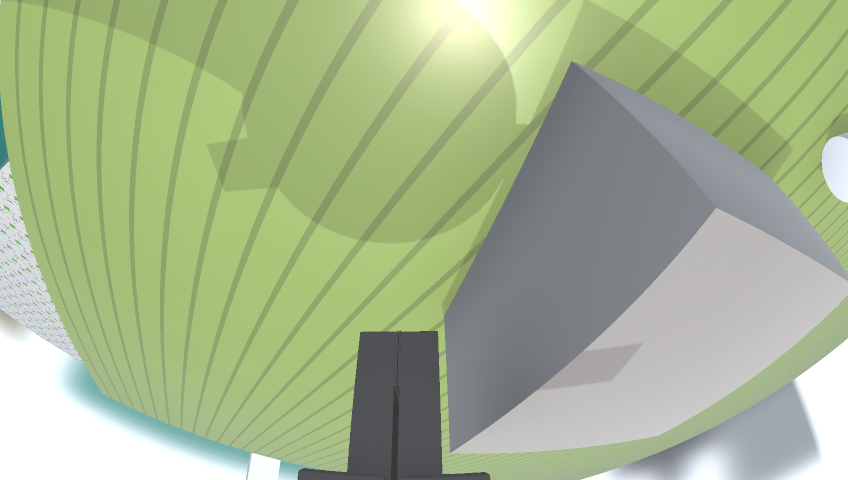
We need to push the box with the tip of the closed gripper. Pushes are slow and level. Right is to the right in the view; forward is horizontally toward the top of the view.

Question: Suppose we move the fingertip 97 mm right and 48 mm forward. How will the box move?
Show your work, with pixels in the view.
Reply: The push goes from (401, 349) to (720, 242).
In the view, it goes mostly right.
The center of mass is at (645, 310). Projected to the push's height, it's at (660, 348).
The push's line passes above the center of mass.
Pushing right, above the center of mass, turns it clockwise.
Answer: It slides, and turns clockwise by about 30° (seen from above).

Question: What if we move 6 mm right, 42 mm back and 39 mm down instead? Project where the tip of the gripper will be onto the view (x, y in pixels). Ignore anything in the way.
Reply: (420, 321)

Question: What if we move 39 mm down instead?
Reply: (404, 262)

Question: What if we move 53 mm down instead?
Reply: (405, 238)

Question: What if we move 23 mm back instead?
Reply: (404, 376)

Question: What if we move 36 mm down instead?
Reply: (404, 268)

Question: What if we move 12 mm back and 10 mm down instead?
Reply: (404, 341)

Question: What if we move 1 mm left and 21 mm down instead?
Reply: (400, 298)

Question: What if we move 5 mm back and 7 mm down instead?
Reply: (403, 338)
